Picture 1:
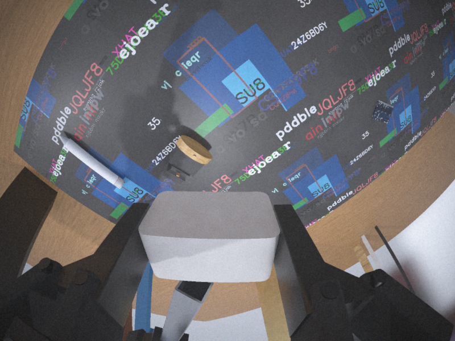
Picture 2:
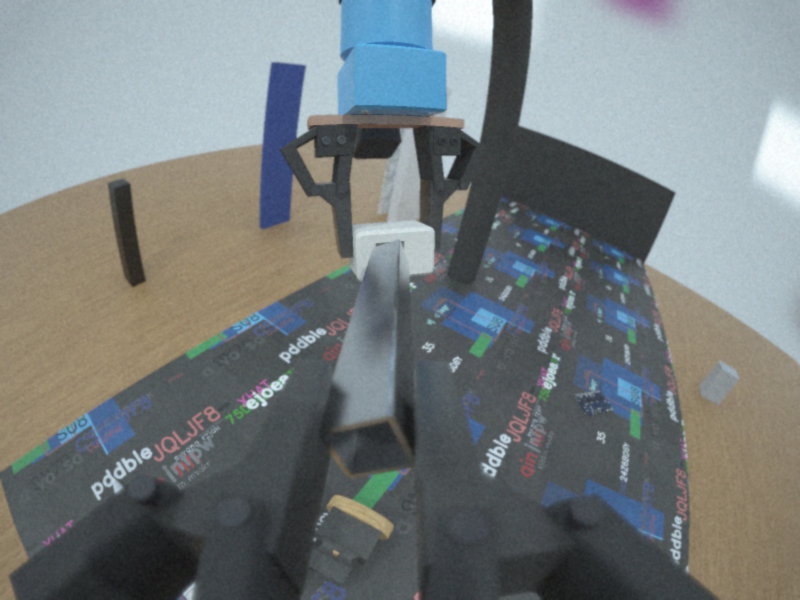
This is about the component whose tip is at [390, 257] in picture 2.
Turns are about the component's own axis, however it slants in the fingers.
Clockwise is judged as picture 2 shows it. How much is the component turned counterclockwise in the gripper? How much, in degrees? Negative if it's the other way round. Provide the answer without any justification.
18.9
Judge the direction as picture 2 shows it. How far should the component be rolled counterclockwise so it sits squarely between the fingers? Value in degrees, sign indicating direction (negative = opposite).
-18.9
